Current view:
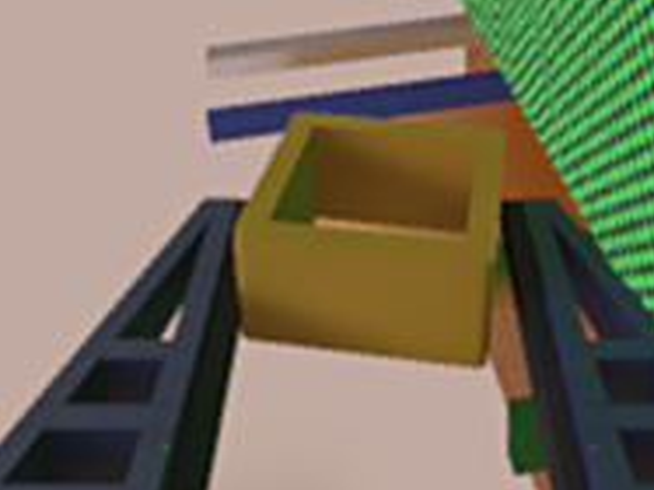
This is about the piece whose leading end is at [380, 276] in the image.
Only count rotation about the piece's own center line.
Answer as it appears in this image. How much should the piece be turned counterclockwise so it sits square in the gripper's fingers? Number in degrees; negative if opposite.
9
